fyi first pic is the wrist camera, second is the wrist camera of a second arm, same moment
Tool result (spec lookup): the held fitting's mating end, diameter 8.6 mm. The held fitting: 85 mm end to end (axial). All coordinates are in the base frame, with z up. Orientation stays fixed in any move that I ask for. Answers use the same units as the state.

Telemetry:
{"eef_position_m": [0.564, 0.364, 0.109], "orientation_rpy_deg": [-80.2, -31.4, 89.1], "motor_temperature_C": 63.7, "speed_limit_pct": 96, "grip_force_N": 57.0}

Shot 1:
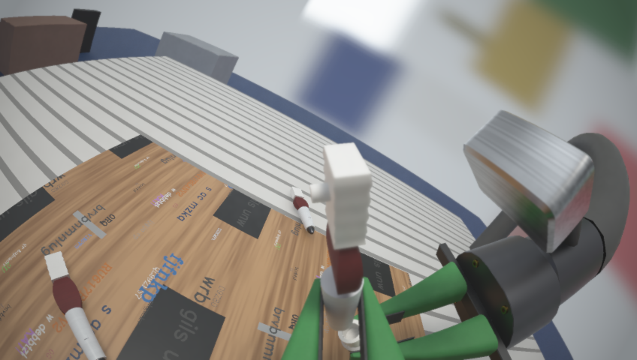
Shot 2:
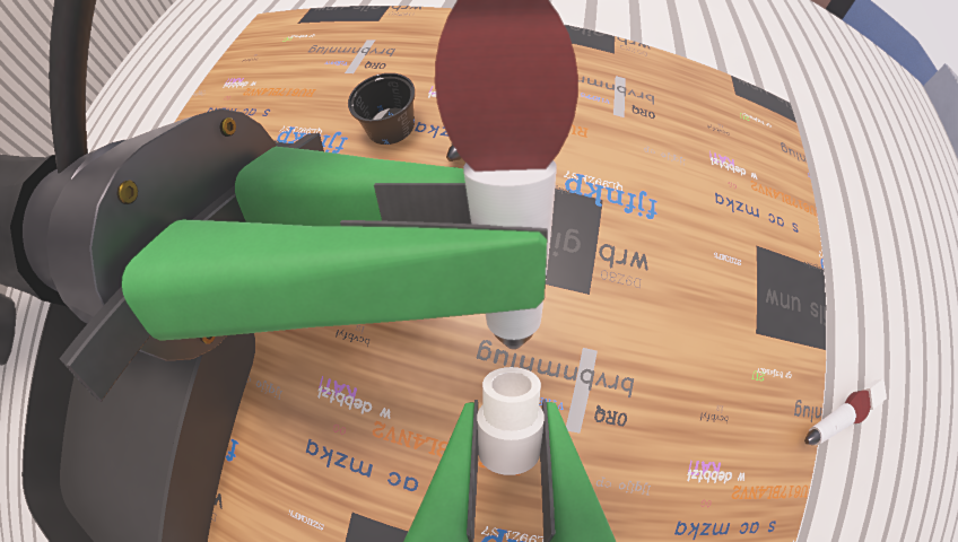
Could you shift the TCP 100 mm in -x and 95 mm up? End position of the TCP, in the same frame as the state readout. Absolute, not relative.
[0.464, 0.364, 0.204]
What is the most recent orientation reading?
[-80.2, -31.4, 89.1]
